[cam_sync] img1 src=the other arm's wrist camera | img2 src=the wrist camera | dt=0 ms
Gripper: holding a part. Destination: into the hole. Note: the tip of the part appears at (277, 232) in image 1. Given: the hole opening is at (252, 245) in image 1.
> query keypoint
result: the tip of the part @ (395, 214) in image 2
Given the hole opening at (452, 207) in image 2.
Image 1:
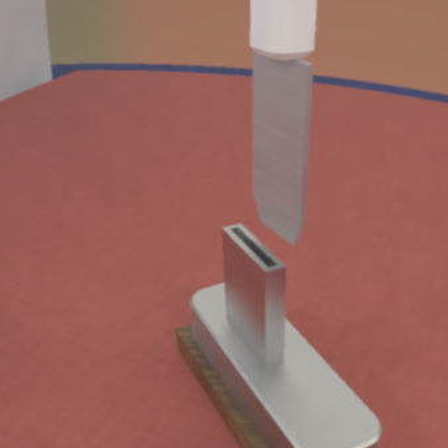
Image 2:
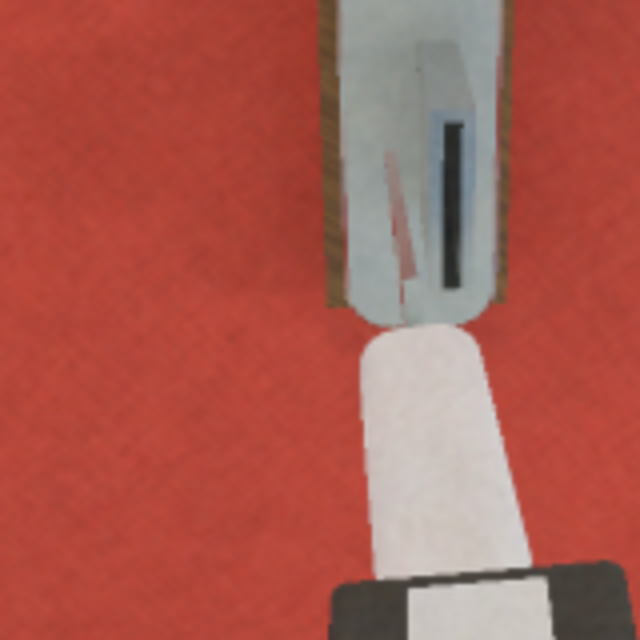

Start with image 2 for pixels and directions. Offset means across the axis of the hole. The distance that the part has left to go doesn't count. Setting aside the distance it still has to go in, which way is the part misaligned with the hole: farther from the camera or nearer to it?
Nearer

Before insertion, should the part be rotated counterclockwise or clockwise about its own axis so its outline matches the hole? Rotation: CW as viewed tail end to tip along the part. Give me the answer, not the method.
clockwise

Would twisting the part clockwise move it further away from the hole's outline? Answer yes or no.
No

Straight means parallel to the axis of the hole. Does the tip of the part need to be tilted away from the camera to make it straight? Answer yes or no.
no

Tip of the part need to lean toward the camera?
Yes

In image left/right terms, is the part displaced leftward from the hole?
Yes

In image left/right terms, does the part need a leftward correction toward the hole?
No
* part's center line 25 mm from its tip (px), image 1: (278, 148)
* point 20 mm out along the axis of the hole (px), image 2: (463, 269)
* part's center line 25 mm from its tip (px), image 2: (407, 288)
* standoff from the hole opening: 2.4 mm
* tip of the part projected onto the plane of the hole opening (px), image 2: (395, 207)
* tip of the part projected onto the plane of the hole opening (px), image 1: (277, 239)
